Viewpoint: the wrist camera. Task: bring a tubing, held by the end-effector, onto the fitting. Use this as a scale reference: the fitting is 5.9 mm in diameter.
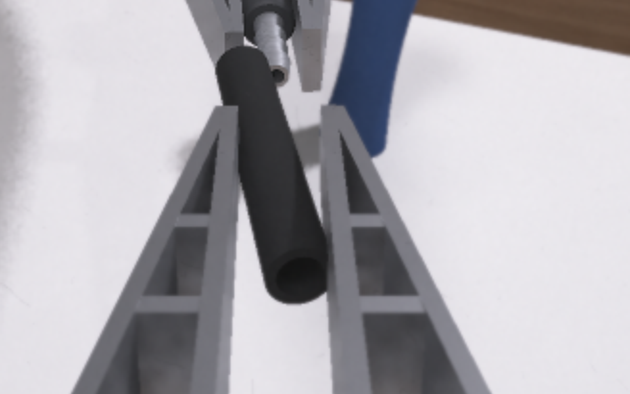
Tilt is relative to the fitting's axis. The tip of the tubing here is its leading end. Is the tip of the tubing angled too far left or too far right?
Too far left

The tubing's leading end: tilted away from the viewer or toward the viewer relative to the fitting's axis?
toward

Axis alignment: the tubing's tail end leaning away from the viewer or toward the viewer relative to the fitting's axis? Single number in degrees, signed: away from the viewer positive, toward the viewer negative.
2.4

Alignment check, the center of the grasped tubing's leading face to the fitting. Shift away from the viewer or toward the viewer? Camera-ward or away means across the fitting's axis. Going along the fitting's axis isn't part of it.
away

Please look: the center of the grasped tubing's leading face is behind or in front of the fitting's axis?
in front

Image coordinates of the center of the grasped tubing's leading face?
[241, 67]

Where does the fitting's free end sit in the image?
[276, 76]

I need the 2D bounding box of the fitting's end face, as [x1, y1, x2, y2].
[263, 65, 289, 88]

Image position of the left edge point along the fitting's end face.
[262, 78]

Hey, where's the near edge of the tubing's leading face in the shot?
[239, 44]

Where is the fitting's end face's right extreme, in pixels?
[289, 75]

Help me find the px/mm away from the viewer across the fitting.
5.0

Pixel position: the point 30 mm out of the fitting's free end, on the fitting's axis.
[291, 184]

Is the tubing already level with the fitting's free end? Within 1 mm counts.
yes

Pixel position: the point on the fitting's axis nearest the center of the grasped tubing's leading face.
[276, 79]

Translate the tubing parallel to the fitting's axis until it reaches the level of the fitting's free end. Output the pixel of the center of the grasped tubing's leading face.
[241, 65]

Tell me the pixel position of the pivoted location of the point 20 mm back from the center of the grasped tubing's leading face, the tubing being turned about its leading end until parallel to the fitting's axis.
[247, 135]
